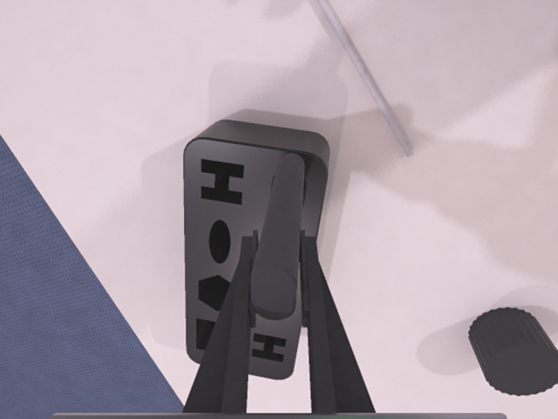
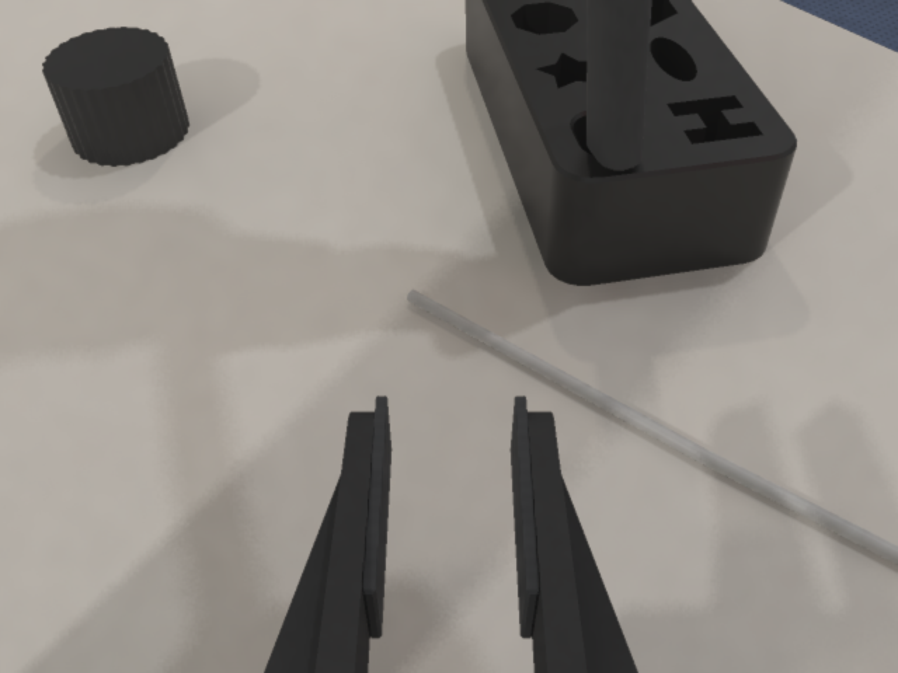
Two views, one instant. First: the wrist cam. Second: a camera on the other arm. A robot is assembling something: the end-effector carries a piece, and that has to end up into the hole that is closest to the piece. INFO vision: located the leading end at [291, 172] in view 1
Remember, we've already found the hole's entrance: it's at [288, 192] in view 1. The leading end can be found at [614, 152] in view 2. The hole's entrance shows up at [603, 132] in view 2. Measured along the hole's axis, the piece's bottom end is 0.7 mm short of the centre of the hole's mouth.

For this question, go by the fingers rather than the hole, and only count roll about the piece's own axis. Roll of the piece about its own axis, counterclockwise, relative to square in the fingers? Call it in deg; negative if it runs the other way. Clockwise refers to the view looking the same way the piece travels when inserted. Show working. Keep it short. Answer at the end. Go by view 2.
Across its leading end, its midline runs from [596, 156] to [631, 147]
Square in the fingers, that would run from [596, 156] to [631, 147]
So it's rolled about 0°
Final answer: 0
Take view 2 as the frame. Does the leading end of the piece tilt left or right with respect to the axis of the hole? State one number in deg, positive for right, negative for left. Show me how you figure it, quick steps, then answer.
Leading end at [614, 152]
30 mm back along its center line: [617, 54]
If it were straight, that would be at [626, 56]
The difference has a component of 9.0 px left
At about 3.87 px/mm, that's 9.0 / 3.87 = 2.3 mm
Its tail end leans asin(2.3 / 30) = 4° that way, so its leading end points right
Final answer: 4
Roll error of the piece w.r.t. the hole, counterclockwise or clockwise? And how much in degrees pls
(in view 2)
counterclockwise, 6 degrees
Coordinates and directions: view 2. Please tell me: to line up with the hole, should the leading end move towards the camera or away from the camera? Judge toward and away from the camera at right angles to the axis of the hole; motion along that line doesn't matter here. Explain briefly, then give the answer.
View 2: leading end at [614, 152], hole at [603, 132]
View 1: leading end at [291, 172], hole at [288, 192]
Let g be the gap along the axis, d the offset away from view 2's camera, and s the offset to the right in view 2
s ≈ 3.6 mm
In view 2 it looks -5.1 mm out along the axis: 0.83 g + 0.55 d = -5.1
In view 1 it looks -9.6 mm out along the axis: 0.41 g + 0.89 d - 0.17 s = -9.6
Solving: g = 0.8 mm, d = -10.5 mm
Final answer: away
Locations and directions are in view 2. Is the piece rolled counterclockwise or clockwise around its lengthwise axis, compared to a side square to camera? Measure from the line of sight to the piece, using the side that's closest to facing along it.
counterclockwise
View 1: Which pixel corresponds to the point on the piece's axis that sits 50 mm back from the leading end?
[283, 226]
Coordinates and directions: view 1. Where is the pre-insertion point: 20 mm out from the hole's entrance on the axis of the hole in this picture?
[282, 210]
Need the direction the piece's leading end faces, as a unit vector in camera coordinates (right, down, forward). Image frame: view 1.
[0.09, -0.48, 0.87]
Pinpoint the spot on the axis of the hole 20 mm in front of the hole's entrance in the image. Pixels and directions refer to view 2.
[610, 71]
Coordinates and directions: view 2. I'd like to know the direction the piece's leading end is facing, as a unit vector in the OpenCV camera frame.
[0.10, 0.70, 0.71]
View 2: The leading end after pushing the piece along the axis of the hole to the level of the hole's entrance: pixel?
[613, 154]
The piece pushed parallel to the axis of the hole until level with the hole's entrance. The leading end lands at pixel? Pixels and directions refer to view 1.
[291, 172]
